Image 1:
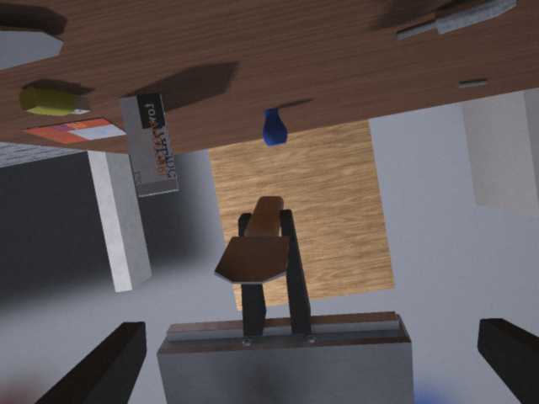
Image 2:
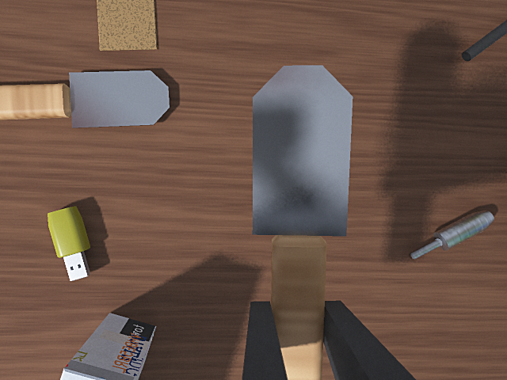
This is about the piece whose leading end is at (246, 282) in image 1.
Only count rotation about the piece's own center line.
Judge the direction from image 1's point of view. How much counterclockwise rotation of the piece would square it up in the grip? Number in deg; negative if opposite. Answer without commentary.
4
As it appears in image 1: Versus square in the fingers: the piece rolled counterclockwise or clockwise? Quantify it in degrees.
4° clockwise
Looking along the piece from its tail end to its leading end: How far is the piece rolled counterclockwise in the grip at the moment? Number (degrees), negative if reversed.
4
